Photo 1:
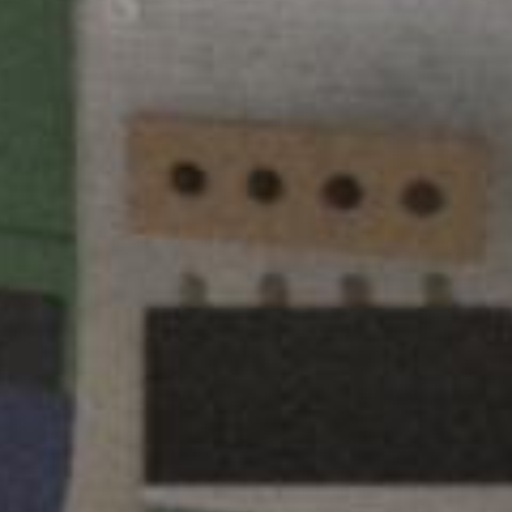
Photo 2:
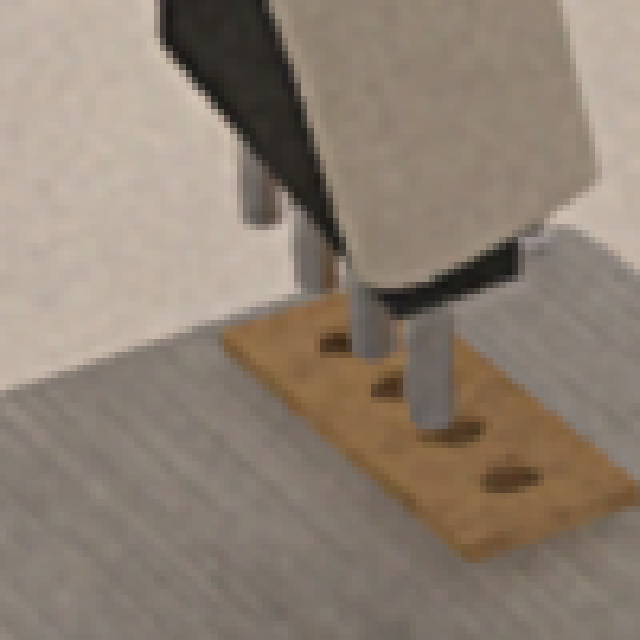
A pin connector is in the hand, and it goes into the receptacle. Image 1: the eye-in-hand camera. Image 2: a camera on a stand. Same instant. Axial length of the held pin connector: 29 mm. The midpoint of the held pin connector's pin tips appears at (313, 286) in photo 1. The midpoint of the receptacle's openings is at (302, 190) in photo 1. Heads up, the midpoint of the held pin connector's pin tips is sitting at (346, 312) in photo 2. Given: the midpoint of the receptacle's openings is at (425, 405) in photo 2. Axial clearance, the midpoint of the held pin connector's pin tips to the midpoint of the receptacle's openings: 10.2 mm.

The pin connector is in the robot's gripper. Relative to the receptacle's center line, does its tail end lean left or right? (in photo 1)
Right
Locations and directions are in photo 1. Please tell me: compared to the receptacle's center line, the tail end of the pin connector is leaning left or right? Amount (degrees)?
Right, 12°
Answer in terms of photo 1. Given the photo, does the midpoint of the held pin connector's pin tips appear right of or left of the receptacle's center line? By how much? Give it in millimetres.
Right, 3.9 mm
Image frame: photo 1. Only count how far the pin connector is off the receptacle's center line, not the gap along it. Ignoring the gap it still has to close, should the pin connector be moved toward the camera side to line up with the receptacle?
Yes
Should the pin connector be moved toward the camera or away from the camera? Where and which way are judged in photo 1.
toward the camera
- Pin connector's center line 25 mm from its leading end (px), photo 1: (339, 417)
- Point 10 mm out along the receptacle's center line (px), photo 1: (289, 228)
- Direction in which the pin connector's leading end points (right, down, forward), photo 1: [0.00, -0.38, 0.92]
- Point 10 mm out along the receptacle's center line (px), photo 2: (406, 275)
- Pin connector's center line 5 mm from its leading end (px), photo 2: (342, 253)
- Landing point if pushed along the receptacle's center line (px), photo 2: (366, 445)
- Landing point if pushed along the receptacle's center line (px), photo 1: (325, 244)
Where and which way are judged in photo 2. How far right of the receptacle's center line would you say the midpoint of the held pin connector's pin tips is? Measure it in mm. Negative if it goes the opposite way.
-4.3
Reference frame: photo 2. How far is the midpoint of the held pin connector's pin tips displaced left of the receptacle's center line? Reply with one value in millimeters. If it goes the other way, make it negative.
+4.3
